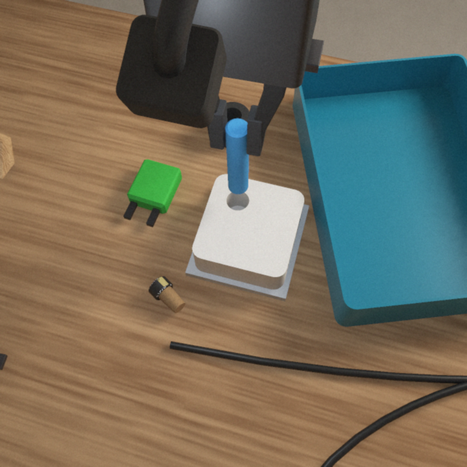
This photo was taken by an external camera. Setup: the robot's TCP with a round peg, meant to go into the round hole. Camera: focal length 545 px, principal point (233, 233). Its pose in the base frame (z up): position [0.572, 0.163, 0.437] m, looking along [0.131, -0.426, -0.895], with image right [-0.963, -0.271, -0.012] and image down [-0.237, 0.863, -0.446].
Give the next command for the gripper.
It's lined up and straight, so push it straight in.

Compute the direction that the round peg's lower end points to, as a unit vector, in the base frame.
[0.00, 0.00, -1.00]

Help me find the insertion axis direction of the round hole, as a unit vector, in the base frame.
[0.00, 0.00, -1.00]

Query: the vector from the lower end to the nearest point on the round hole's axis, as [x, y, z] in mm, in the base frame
[0.5, -0.1, 0.0]
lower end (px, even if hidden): (238, 186)
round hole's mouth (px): (237, 200)
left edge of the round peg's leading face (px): (230, 186)
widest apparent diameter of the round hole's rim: 23 px
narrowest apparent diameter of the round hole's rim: 20 px
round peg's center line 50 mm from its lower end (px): (237, 150)
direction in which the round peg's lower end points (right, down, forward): [0.02, 0.45, 0.89]
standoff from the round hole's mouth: 23 mm
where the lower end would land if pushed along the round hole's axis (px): (238, 200)
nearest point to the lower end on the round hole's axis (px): (237, 186)
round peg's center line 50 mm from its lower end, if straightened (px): (237, 150)
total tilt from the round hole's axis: 0°
